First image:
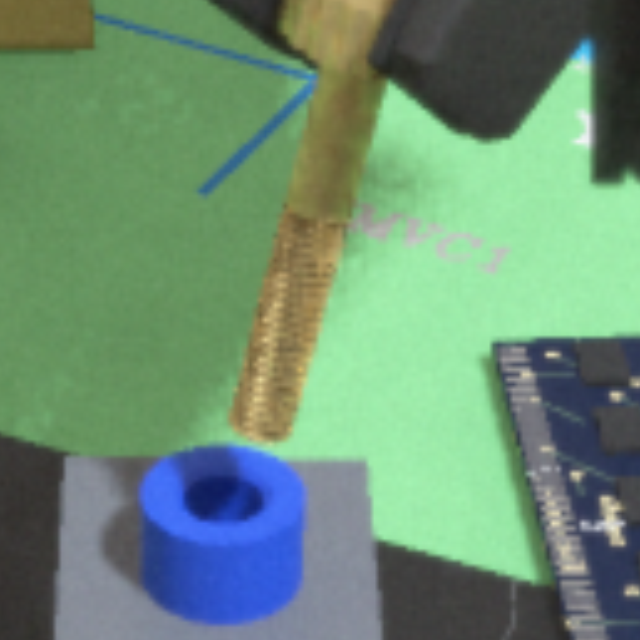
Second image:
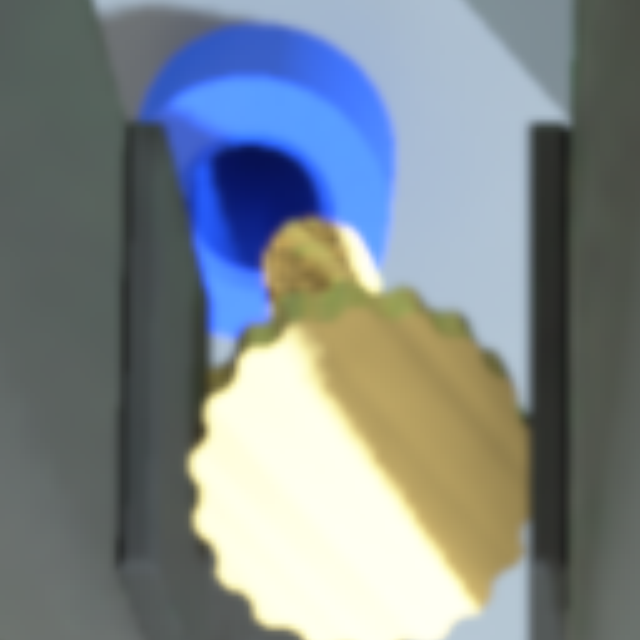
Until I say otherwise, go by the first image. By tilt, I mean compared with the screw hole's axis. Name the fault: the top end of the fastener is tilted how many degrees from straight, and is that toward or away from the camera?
4 degrees away from the camera

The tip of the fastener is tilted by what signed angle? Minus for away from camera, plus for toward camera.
+4°

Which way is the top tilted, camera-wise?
Away from the camera.

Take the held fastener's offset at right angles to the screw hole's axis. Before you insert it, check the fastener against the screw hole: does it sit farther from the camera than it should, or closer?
Closer

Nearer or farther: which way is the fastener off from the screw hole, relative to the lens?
Nearer

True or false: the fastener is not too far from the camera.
True

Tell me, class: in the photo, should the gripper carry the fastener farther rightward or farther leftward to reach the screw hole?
It should carry it farther leftward.

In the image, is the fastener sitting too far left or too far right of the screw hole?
Right

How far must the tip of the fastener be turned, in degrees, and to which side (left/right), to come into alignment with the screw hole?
11 degrees, right

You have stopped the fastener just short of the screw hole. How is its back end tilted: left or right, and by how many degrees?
Right, 11°
